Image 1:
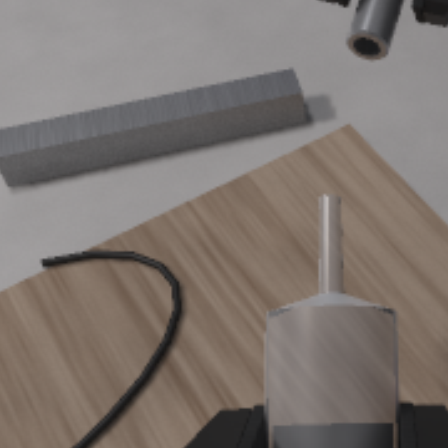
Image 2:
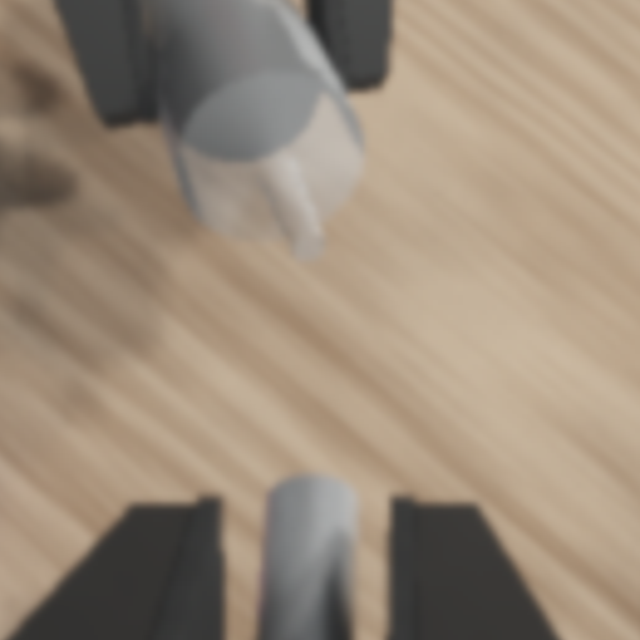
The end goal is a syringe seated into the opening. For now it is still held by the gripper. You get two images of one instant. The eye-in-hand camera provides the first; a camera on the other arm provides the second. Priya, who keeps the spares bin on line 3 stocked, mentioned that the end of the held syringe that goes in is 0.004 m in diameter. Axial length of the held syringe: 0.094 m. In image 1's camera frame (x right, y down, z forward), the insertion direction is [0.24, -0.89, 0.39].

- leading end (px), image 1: (330, 197)
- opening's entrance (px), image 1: (366, 47)
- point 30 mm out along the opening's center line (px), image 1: (320, 195)
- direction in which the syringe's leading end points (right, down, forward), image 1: [-0.02, -0.98, 0.18]
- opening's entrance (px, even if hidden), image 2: (312, 498)
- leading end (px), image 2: (308, 247)
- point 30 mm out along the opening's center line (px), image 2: (325, 241)
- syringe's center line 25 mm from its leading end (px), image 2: (260, 132)
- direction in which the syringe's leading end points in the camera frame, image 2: [0.26, 0.46, -0.85]
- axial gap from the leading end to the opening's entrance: 29.7 mm
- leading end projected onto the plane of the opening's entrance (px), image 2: (293, 502)
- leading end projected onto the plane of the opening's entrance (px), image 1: (375, 51)
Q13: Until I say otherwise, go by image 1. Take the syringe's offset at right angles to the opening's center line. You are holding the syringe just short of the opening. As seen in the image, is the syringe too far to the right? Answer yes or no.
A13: Yes
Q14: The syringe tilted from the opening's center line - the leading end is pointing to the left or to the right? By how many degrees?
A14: 17° left
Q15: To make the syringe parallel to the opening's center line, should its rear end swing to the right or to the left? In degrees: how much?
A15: 17° left
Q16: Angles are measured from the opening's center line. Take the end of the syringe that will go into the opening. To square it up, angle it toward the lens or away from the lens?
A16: Away from the lens
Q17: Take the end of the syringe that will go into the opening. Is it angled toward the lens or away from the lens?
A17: Toward the lens
